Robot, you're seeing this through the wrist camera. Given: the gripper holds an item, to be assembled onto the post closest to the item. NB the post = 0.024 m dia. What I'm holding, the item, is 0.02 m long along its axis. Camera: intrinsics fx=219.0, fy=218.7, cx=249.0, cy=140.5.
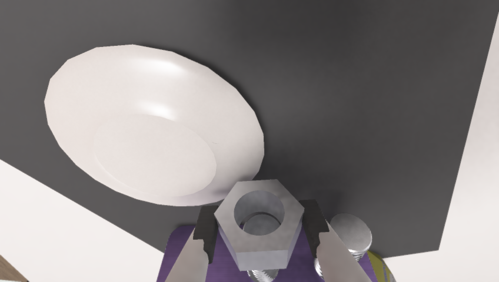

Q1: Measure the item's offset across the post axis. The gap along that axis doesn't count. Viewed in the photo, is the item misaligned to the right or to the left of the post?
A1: Left
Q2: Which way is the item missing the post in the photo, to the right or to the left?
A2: It's missing it to the left.
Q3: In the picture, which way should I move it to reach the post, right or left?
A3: right
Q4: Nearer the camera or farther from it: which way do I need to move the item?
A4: Farther from it.
